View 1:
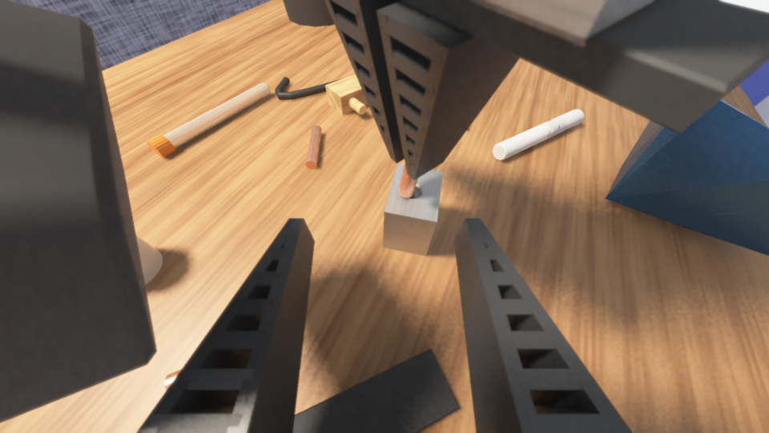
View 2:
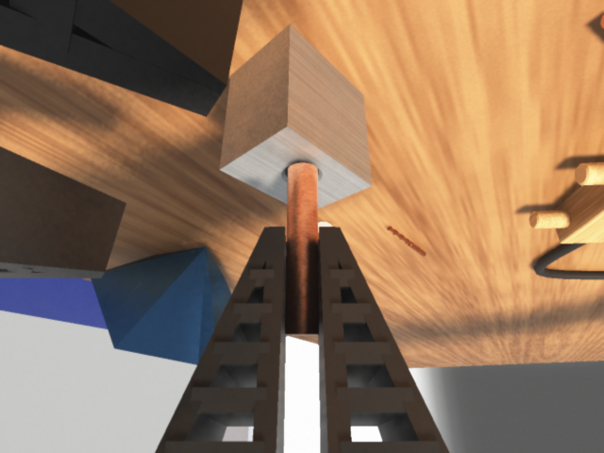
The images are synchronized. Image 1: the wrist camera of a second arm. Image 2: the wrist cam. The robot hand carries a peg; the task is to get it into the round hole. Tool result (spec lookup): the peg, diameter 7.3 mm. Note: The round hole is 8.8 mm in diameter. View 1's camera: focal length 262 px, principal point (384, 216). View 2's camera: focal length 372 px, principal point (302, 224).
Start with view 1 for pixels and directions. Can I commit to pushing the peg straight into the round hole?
Not yet. Swing the peg's rear end 5° left and 5° towards the camera, pivoting on its tip. Shift the peg 2.8 mm right and 2.5 mm away from the camera. Then guide it straight in.

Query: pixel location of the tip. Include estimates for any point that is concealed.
(405, 192)

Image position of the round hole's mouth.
(412, 190)

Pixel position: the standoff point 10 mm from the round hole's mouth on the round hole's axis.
(414, 175)

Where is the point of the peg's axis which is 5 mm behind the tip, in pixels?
(407, 184)

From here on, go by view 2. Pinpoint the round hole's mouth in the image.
(301, 175)

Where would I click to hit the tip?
(302, 169)

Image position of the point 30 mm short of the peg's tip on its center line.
(302, 294)

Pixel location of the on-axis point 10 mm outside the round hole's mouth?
(301, 209)

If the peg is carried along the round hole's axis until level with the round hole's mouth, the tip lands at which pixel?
(302, 166)

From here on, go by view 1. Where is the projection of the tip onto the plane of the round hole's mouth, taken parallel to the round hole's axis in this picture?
(405, 193)

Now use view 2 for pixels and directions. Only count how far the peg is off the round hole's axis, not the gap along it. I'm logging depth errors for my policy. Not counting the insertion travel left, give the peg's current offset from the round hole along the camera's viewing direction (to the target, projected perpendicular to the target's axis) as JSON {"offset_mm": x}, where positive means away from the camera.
{"offset_mm": -3.8}

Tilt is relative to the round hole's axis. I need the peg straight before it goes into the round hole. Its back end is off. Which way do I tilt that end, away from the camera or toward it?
Toward the camera.

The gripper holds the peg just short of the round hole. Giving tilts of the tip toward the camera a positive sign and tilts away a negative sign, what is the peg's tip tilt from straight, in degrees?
+8°
